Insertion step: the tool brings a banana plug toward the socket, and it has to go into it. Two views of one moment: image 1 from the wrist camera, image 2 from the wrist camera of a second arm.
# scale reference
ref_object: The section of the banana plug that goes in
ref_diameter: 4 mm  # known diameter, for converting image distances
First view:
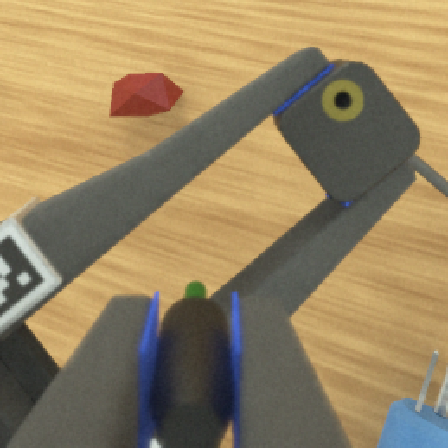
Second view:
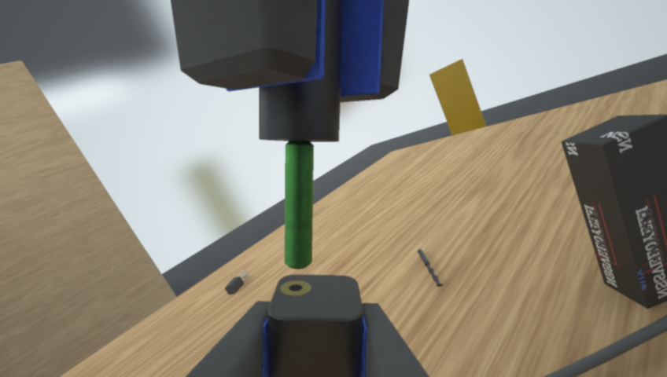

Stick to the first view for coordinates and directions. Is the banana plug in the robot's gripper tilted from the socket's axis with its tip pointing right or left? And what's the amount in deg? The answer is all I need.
1° left

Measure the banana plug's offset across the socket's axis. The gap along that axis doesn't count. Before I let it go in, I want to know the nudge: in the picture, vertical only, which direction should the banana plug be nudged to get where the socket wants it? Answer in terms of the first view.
Up

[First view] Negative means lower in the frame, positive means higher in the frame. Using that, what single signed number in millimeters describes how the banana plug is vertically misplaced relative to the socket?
-32.7 mm

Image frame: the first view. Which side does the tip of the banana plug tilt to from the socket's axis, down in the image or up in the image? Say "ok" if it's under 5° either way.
ok
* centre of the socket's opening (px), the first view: [342, 100]
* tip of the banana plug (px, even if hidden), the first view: [195, 290]
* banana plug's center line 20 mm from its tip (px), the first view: [194, 336]
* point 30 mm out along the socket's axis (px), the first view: [373, 114]
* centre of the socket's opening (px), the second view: [295, 287]
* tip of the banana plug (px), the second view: [298, 265]
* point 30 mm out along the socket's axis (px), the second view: [296, 193]
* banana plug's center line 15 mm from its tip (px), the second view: [299, 162]
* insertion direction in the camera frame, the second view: [-0.02, 0.99, 0.15]
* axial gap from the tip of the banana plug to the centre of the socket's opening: 27.6 mm
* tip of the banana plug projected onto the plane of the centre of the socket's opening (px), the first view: [200, 244]

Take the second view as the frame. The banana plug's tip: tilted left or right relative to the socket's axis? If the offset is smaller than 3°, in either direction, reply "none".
none
